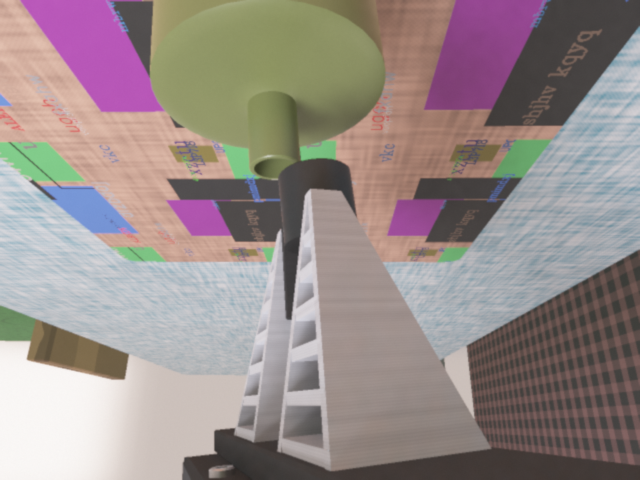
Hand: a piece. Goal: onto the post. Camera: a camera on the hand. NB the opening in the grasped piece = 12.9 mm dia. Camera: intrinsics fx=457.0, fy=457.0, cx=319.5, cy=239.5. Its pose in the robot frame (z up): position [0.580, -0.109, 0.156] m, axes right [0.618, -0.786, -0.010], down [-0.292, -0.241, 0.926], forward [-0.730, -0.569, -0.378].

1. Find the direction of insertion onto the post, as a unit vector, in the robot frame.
[0.00, 0.11, -0.99]
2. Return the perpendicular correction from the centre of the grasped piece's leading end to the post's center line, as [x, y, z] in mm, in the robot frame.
[-12.5, 1.6, 0.2]
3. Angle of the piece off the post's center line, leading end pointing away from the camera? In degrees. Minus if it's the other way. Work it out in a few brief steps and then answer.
Leading end at (314, 174)
10 mm back along its center line: (319, 218)
If it were straight, that would be at (317, 217)
The difference has a component of 0.3 px farther from the camera
At about 1.74 px/mm, that's 0.3 / 1.74 = 0.2 mm
Its tail end leans asin(0.2 / 10) = 1° that way, so its leading end points closer to the camera
Final answer: -1
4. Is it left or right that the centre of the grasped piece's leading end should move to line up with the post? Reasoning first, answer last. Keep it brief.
Leading end at (314, 174), post at (275, 168)
Gap along the axis ≈ 6.7 mm
Pushed straight on, it lands at (312, 147)
Its miss has a component of 38.1 px right
Scale that way ≈ 4.37 px/mm
Offset = 38.1 / 4.37 = 8.7 mm
Final answer: Left
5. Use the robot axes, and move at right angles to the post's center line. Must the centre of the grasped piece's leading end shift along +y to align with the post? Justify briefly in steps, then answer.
Move right ≈ -8.7 mm, along [0.60, -0.80, -0.09]
Move farther from the camera ≈ 9.0 mm, along [-0.80, -0.60, -0.06]
y: -8.7 × -0.8 + 9.0 × -0.6 = 1.6 mm
Final answer: Yes
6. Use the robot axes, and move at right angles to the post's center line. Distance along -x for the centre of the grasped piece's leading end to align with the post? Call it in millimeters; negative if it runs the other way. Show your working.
Move right ≈ -8.7 mm, along [0.60, -0.80, -0.09]
Move farther from the camera ≈ 9.0 mm, along [-0.80, -0.60, -0.06]
x: -8.7 × 0.6 + 9.0 × -0.8 = -12.4 mm
Final answer: 12.4
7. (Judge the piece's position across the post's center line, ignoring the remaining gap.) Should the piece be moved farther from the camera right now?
Yes
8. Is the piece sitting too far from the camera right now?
No
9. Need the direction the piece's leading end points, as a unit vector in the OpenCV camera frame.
[-0.11, -0.95, 0.30]
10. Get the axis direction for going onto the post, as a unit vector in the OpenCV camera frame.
[-0.08, -0.95, 0.31]
